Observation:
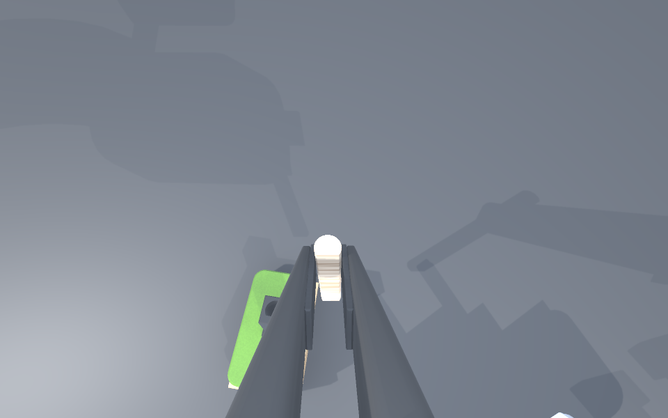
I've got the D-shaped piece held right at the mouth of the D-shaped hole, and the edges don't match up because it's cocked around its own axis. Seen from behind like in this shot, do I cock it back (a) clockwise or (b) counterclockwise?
a
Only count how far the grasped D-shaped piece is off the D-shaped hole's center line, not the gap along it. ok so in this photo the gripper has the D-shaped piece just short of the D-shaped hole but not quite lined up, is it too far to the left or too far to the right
too far to the right
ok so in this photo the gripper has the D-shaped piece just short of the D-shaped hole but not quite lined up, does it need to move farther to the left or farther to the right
farther to the left
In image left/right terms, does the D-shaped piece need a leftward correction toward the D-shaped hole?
Yes
